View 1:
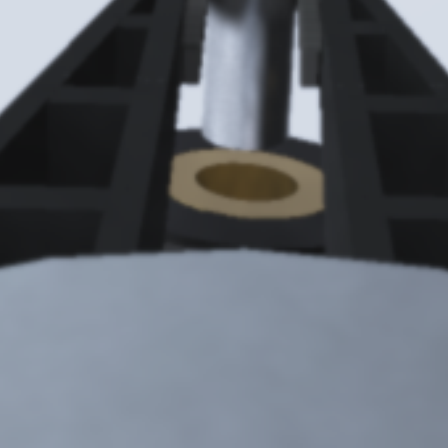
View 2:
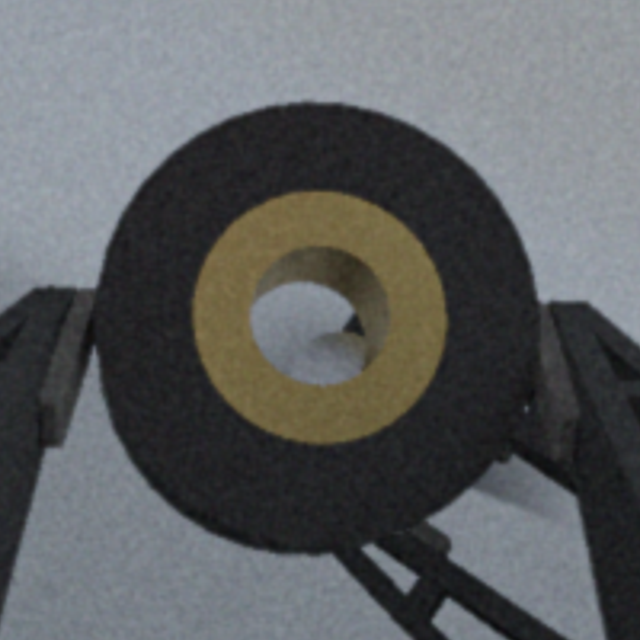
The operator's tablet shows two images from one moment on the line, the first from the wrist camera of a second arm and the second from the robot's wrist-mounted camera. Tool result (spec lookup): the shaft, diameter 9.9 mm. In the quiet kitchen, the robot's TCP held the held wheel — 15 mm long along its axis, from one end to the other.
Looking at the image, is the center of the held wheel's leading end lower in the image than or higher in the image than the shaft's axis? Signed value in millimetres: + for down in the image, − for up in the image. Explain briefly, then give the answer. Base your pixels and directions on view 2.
Leading end at (302, 345), shaft at (340, 380)
Gap along the axis ≈ 8.0 mm
Pushed straight on, it lands at (302, 360)
Its miss has a component of 20.2 px up in the image
Scale that way ≈ 10.05 px/mm
Offset = 20.2 / 10.05 = 2.0 mm
=> -2.0

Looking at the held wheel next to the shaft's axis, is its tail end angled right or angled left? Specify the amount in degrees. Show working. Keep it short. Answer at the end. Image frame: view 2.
Leading end at (302, 345)
10 mm back along its center line: (314, 326)
If it were straight, that would be at (302, 325)
The difference has a component of 11.2 px right
At about 11.18 px/mm, that's 11.2 / 11.18 = 1.0 mm
Its tail end leans asin(1.0 / 10) = 6° that way, so its leading end points left
=> Right, 6°

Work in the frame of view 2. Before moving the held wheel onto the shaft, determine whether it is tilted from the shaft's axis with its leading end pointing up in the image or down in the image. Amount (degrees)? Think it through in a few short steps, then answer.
Leading end at (302, 345)
10 mm back along its center line: (314, 326)
If it were straight, that would be at (302, 325)
The difference has a component of 0.8 px down in the image
At about 11.07 px/mm, that's 0.8 / 11.07 = 0.1 mm
Its tail end leans asin(0.1 / 10) = 1° that way, so its leading end points up in the image
=> Up, 1°

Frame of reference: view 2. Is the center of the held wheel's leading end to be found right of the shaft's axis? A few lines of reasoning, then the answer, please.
Leading end at (302, 345), shaft at (340, 380)
Gap along the axis ≈ 8.0 mm
Pushed straight on, it lands at (302, 360)
Its miss has a component of 37.9 px left
Scale that way ≈ 10.06 px/mm
Offset = 37.9 / 10.06 = 3.8 mm
=> No
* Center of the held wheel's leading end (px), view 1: (246, 181)
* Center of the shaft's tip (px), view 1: (245, 131)
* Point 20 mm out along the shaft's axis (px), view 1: (236, 294)
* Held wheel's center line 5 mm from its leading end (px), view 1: (242, 222)
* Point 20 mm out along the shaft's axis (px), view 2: (345, 343)
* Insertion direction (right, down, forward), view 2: [-0.01, 0.33, 0.95]
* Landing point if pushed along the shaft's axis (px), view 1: (250, 116)

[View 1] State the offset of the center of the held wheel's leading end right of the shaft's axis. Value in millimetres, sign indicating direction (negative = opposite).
0.5

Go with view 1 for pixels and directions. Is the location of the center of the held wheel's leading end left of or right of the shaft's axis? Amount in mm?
Right, 0.5 mm
